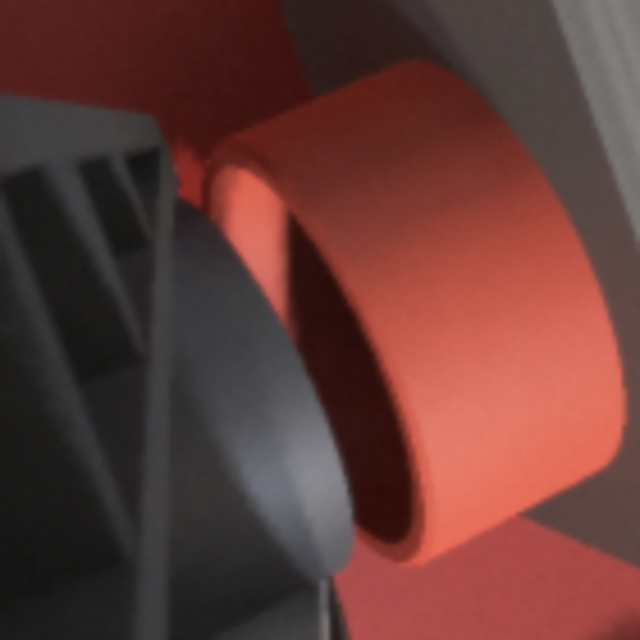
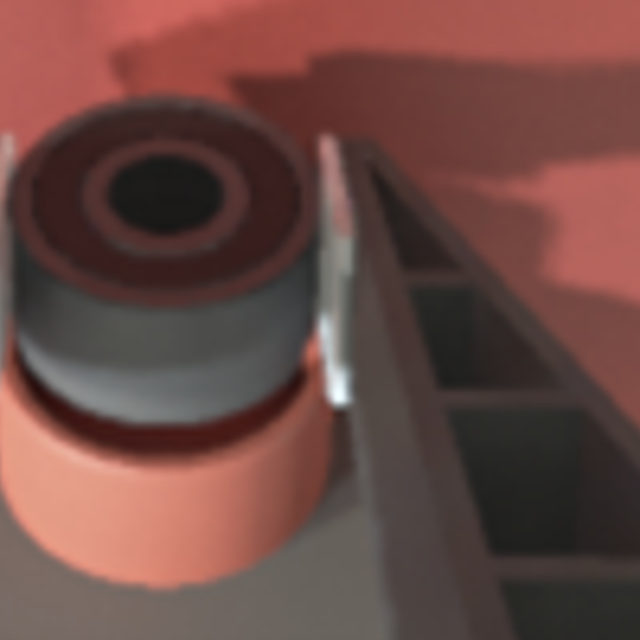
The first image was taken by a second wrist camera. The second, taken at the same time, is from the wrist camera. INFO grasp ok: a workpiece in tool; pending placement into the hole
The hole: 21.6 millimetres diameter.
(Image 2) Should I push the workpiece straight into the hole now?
Yes. It's lined up and straight, so guide it straight in.
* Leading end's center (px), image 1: (249,382)
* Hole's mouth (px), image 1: (305,355)
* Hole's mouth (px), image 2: (164,338)
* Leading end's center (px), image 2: (165,305)
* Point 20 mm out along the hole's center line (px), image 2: (166,125)
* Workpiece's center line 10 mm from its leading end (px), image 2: (166,200)
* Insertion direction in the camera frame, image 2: [-0.01, 0.81, 0.59]
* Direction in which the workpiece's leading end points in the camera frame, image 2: [-0.01, 0.81, 0.59]
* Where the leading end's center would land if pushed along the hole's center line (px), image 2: (164,339)
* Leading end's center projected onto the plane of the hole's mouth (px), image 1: (306,355)
